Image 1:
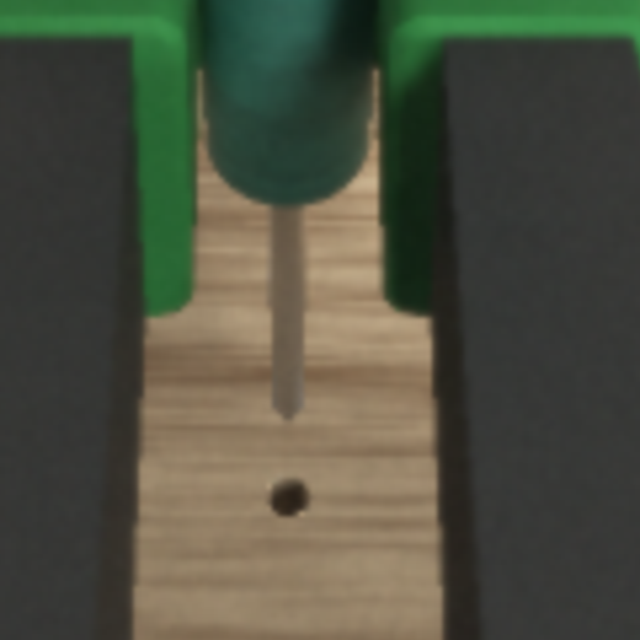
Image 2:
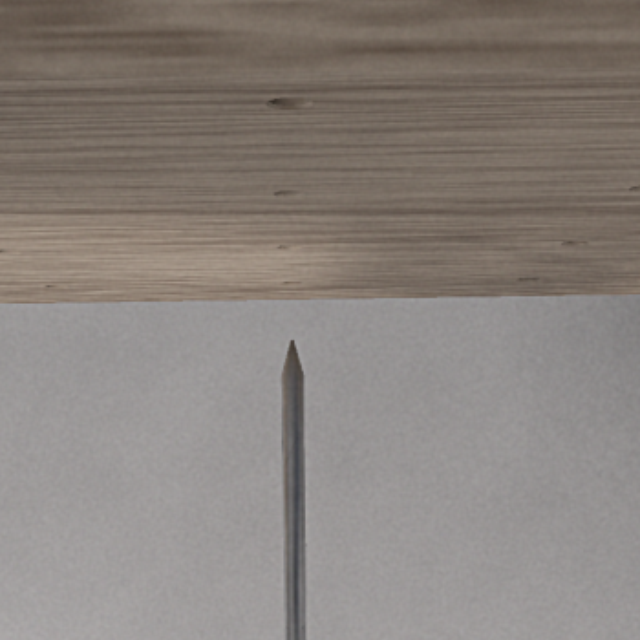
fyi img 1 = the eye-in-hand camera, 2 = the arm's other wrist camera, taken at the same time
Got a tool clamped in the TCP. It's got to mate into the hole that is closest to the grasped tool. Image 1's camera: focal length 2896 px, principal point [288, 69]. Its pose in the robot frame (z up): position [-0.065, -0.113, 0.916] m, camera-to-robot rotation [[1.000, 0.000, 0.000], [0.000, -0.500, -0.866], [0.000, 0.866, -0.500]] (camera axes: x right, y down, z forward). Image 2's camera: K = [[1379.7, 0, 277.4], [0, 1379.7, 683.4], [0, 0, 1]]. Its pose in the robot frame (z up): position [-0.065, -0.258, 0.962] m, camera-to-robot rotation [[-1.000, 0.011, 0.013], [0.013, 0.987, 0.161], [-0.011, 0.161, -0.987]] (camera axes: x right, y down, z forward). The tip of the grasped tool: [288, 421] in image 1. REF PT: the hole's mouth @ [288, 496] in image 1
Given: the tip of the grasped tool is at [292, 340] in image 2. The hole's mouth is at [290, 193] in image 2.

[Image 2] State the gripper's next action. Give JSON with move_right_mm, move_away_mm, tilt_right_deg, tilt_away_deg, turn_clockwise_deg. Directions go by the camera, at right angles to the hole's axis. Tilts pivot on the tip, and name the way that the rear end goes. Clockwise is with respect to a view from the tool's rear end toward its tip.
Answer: {"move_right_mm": 0.0, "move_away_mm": -0.2, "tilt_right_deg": 0, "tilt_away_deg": 0, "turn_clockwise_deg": 0}
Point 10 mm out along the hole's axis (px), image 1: [288, 431]
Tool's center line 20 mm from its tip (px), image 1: [288, 265]
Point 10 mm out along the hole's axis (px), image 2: [292, 326]
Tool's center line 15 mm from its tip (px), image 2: [294, 530]
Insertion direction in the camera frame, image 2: [-0.01, -0.99, -0.16]
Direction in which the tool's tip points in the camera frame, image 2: [-0.01, -0.99, -0.16]
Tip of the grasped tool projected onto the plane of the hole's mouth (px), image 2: [290, 194]
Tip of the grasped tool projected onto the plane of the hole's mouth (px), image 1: [288, 493]

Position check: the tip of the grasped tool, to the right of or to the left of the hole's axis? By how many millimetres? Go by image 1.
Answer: 0 mm
